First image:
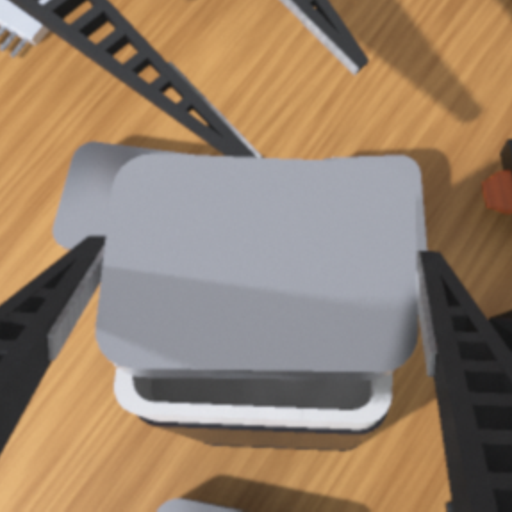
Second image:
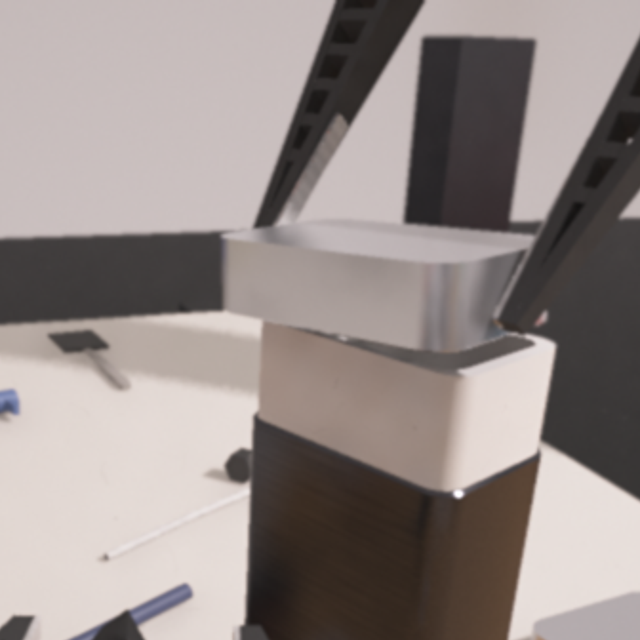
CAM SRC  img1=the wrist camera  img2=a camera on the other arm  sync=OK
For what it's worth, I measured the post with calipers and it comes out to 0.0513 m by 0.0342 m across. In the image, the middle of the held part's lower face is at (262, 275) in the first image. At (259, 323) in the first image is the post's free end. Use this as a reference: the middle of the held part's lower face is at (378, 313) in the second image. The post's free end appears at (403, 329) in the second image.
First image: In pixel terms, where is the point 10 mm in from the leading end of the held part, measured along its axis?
(262, 264)
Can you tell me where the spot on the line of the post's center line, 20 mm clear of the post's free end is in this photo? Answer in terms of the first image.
(251, 304)
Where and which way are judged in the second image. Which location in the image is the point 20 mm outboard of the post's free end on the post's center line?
(413, 226)
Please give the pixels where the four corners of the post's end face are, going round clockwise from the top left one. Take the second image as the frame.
(251, 315), (359, 291), (565, 344), (461, 380)
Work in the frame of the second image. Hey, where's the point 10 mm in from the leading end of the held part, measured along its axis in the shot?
(380, 260)
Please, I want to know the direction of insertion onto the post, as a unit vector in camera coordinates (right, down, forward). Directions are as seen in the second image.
[-0.03, 0.91, 0.40]
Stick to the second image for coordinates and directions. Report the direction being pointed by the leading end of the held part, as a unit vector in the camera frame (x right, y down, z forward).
[0.02, 0.93, 0.36]
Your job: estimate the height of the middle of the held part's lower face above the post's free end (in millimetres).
4.4 mm
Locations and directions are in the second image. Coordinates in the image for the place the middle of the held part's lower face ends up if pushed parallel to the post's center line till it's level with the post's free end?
(376, 336)
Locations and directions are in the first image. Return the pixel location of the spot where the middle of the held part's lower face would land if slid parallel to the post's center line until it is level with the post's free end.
(263, 280)
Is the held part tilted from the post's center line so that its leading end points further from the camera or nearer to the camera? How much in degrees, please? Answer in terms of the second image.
nearer, 2 deg
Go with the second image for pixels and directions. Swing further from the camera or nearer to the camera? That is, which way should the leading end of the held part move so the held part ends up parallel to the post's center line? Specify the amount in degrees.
further, 2 deg
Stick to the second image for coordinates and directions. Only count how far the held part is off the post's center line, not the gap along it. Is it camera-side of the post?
Yes.
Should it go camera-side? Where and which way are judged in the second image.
No.
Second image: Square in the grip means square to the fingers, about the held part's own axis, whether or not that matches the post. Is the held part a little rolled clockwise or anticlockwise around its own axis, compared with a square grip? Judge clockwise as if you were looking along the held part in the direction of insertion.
anticlockwise
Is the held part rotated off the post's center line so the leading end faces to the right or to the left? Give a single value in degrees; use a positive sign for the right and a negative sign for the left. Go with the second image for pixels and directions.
+3
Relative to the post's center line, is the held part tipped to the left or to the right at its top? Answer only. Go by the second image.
left
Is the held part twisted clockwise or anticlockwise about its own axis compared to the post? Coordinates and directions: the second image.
anticlockwise
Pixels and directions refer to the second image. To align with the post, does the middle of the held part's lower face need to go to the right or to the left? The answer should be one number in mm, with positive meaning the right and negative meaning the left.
+5.1
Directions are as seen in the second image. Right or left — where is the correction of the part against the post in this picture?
Right
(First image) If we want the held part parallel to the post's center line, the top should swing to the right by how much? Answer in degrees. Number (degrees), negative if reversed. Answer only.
-4
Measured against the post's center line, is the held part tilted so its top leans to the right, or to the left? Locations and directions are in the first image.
right
